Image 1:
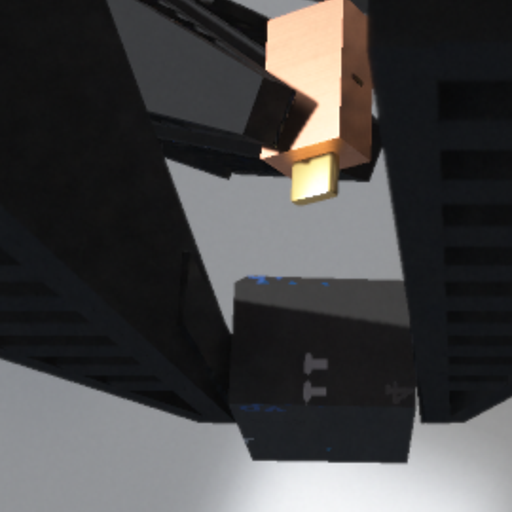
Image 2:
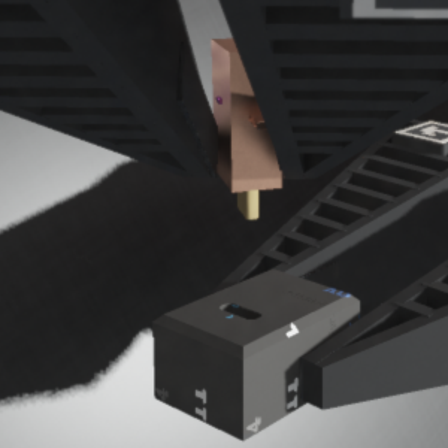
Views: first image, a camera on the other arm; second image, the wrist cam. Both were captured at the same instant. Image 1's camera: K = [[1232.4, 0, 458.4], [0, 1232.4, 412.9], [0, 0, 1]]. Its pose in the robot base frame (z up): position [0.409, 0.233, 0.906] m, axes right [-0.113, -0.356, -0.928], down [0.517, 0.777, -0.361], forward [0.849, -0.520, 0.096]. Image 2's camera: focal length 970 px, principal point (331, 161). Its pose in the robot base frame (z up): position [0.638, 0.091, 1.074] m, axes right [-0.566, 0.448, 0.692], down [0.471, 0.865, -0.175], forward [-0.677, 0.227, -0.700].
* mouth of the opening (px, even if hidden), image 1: (333, 327)
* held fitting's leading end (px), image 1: (314, 198)
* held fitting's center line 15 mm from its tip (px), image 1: (318, 102)
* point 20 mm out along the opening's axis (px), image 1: (338, 189)
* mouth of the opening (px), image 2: (240, 311)
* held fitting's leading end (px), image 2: (247, 212)
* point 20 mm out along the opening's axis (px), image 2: (240, 201)
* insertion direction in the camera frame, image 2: [-0.03, 0.96, 0.26]
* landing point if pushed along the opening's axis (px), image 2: (247, 319)
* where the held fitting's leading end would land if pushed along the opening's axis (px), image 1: (309, 331)
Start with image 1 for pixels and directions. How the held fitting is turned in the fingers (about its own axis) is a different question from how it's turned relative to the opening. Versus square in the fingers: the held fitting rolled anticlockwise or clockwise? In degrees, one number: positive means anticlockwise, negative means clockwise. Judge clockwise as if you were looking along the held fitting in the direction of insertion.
+20
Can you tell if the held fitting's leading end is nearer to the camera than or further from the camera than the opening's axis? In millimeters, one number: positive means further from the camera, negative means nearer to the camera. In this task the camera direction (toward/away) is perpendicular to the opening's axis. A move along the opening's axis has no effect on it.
+1.9
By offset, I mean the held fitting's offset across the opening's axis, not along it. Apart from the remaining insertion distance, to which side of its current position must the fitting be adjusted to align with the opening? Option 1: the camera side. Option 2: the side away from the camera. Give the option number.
1
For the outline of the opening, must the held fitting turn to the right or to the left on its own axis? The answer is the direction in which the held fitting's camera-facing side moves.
right
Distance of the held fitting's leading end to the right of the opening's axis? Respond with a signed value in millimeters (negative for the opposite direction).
-3.2
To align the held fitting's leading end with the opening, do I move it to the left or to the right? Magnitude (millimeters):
right, 3.2 mm
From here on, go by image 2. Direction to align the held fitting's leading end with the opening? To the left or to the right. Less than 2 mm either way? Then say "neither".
neither
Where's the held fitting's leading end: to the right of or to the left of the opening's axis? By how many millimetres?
right, 1.2 mm
